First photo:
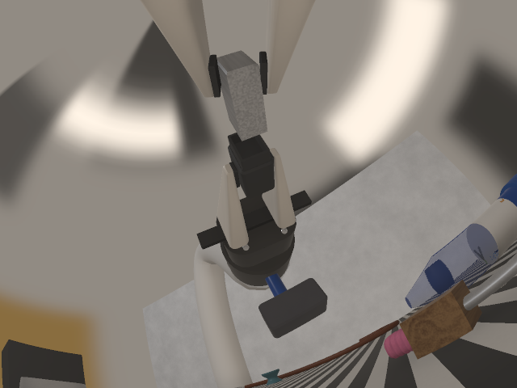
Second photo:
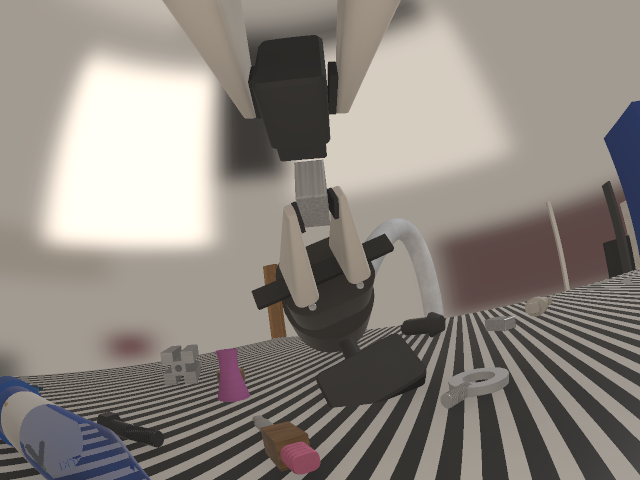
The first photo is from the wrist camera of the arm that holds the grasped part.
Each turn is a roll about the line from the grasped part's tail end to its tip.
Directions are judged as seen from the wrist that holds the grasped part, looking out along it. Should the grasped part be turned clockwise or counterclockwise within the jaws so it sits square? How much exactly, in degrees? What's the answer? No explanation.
Clockwise, 21°

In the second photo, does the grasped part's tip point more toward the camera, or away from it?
Toward
